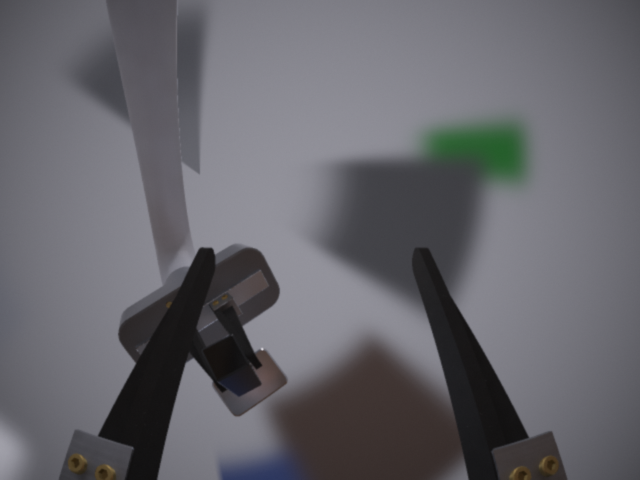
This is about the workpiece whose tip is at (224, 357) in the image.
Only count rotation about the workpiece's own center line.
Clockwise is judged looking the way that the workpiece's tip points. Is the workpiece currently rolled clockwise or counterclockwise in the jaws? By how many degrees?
6° counterclockwise
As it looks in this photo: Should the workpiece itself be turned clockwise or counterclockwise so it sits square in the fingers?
counterclockwise
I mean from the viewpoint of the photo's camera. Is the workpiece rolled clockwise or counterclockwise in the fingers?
clockwise
